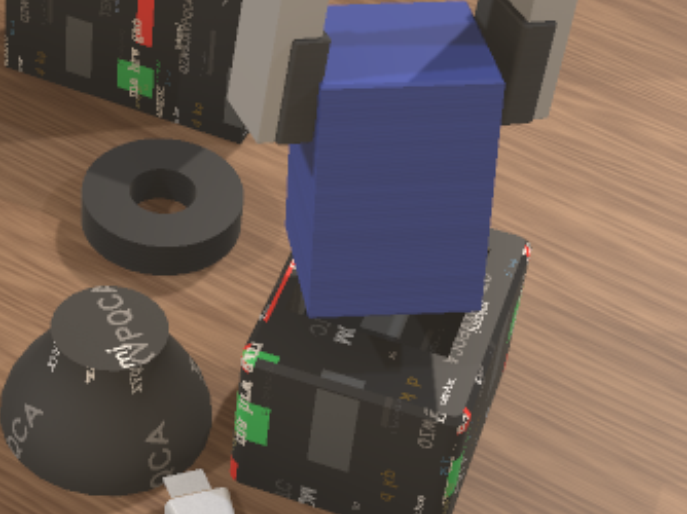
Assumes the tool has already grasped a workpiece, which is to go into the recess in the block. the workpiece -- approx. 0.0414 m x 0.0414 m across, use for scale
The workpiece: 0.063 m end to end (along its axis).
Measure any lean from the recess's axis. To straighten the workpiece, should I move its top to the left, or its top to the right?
Top to the right
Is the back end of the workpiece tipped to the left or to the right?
left
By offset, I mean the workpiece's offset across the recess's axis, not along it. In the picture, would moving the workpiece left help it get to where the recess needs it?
No
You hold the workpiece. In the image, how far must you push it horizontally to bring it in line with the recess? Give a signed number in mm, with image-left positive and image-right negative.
-2.6 mm
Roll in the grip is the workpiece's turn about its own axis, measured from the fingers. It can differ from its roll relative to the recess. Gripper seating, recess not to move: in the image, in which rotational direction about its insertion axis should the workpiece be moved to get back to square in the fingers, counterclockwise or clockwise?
Counterclockwise
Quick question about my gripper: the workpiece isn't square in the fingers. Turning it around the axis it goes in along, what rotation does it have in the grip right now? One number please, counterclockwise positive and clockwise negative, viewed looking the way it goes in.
-14.6°
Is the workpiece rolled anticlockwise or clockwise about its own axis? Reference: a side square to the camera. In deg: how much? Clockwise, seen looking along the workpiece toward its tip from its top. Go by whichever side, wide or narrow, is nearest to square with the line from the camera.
anticlockwise, 12.0°
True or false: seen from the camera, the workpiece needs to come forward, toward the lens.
False
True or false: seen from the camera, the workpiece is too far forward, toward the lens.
True
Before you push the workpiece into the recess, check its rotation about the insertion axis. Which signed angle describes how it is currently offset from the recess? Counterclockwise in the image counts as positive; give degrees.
+25.0°
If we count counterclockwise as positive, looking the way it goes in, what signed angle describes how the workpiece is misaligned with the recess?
25.0°
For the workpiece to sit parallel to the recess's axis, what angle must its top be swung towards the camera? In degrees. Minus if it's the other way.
10.5
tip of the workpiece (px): [379, 269]
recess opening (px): [389, 278]
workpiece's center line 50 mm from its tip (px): [393, 90]
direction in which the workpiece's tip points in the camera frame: [0.00, 0.85, 0.53]
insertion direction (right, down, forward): [-0.03, 0.73, 0.68]
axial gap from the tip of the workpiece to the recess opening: 13.2 mm
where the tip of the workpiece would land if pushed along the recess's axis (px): [373, 307]
